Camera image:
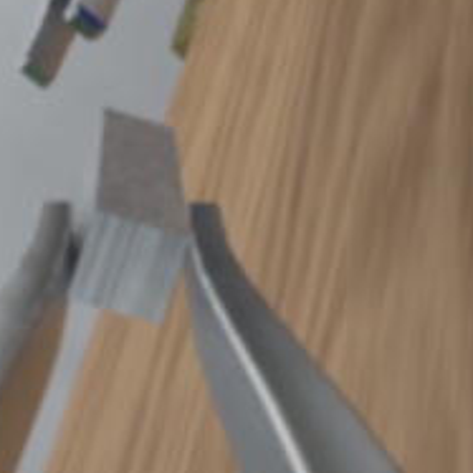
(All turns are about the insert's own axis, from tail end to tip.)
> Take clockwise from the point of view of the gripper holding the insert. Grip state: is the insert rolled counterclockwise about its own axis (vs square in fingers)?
no

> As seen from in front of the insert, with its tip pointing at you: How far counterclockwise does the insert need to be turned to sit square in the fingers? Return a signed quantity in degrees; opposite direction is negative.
-17

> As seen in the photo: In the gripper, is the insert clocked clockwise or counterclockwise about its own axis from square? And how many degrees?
17° clockwise
